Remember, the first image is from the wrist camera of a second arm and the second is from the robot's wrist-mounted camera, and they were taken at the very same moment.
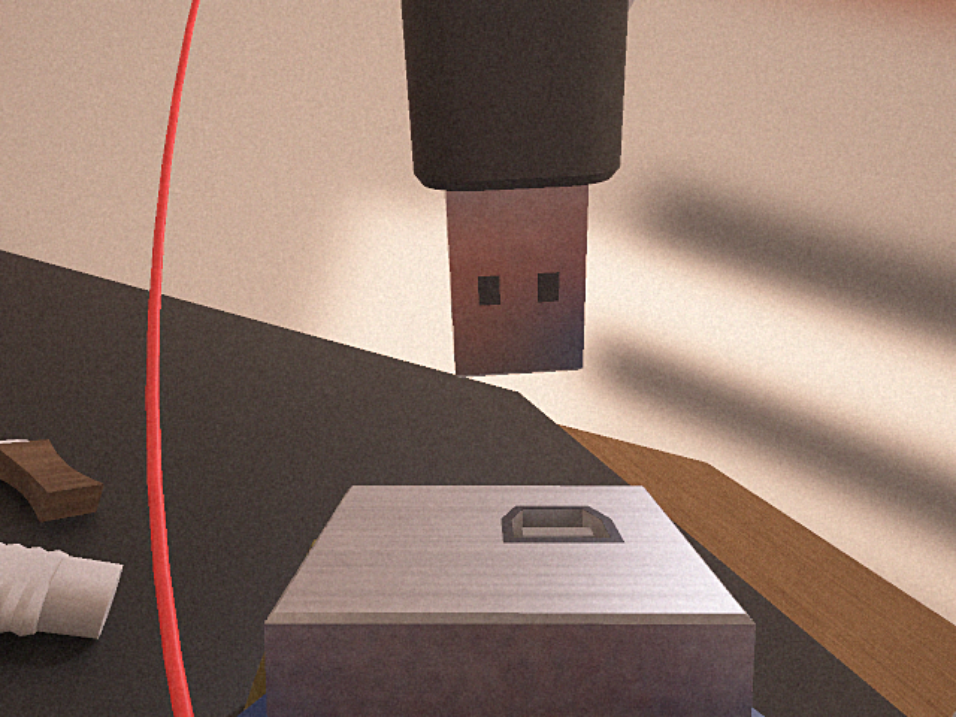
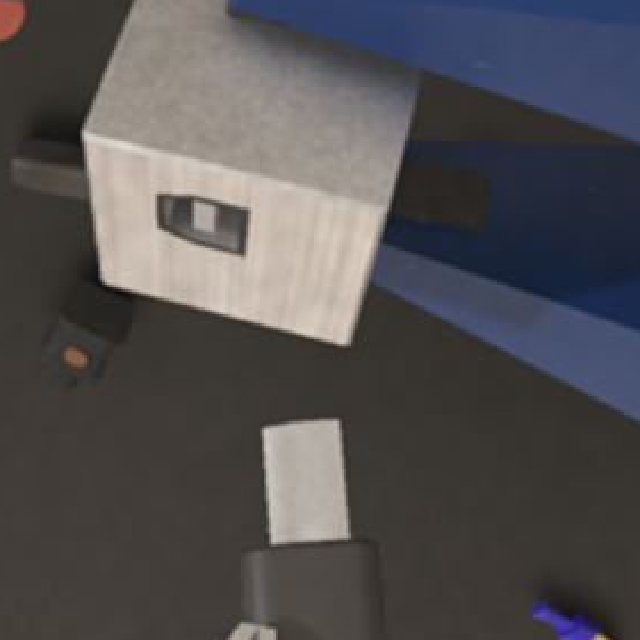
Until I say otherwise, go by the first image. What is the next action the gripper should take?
Swing the gripped plug's rear end 18° farther from the camera, pivoting on its leading end. Turn it 4° clockwise, as seen from its rear end. Shift the gripped plug 0.36 cm right and 1.53 cm farther from the camera. Then push it straight in.
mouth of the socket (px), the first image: [557, 523]
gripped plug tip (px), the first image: [512, 352]
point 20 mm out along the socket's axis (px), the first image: [560, 305]
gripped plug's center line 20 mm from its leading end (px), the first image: [507, 21]
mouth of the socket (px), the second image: [202, 222]
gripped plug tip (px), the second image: [300, 433]
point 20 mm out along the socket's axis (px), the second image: [145, 401]
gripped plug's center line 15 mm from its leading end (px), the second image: [312, 582]
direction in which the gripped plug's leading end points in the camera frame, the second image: [-0.08, -0.93, 0.36]
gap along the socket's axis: 1.73 cm
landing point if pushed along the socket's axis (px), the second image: [340, 280]
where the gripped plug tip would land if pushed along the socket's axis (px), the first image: [511, 597]
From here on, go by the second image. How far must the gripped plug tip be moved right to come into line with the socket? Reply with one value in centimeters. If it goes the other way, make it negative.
-1.53
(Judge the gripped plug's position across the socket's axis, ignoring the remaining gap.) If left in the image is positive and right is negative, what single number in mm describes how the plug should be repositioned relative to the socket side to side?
+15.3 mm
